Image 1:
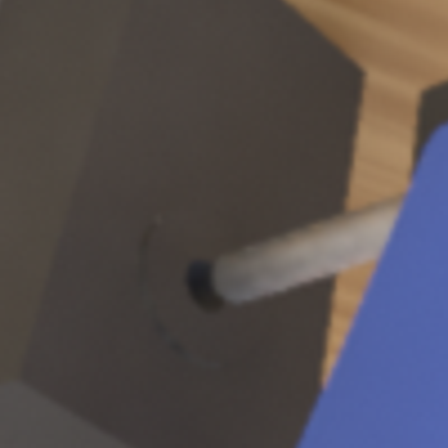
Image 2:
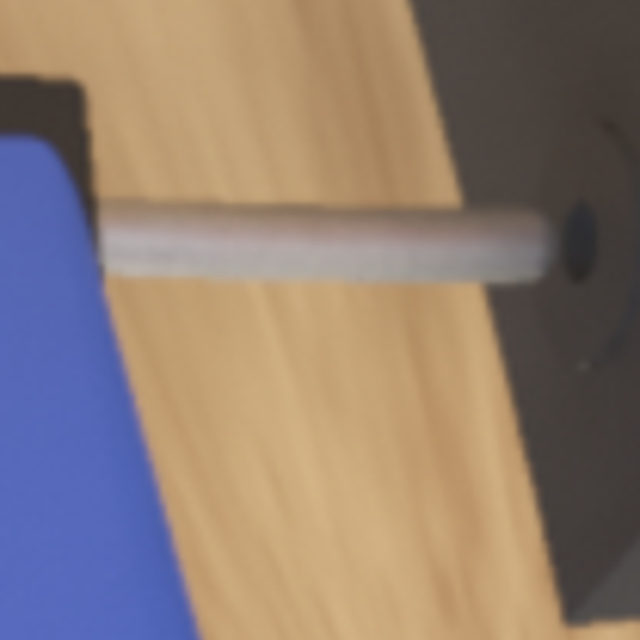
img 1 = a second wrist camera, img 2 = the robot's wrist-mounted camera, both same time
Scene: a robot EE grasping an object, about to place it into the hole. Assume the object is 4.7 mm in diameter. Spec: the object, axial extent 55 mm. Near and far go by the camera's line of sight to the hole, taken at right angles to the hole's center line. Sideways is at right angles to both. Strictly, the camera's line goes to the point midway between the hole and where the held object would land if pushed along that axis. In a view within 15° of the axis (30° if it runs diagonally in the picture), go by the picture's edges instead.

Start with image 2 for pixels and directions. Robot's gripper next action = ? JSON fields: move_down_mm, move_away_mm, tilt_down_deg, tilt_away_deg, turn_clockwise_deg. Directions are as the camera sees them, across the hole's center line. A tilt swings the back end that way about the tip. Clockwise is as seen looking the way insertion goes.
{"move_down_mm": -0.1, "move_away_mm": 0.1, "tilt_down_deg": 0, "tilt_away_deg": 0, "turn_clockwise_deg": 0}
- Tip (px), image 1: [219, 282]
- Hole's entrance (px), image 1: [206, 285]
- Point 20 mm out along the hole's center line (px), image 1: [369, 231]
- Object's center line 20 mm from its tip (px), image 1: [385, 227]
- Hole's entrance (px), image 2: [579, 242]
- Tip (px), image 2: [555, 244]
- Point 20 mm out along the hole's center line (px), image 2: [273, 240]
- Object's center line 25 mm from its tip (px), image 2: [163, 238]
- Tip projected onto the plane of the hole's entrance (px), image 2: [580, 243]
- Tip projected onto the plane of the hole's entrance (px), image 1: [206, 286]
